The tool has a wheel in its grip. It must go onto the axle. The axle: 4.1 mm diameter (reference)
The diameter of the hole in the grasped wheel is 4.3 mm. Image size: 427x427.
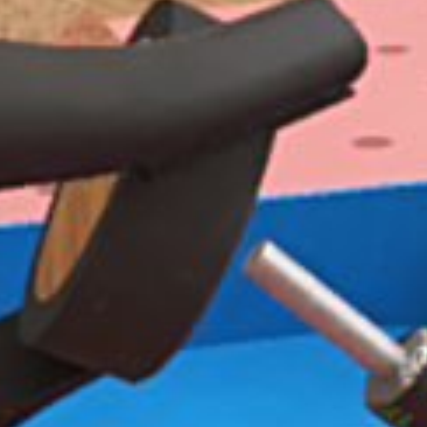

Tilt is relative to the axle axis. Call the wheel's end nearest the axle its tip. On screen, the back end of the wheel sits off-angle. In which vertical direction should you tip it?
Up
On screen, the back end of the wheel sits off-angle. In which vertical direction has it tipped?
Down
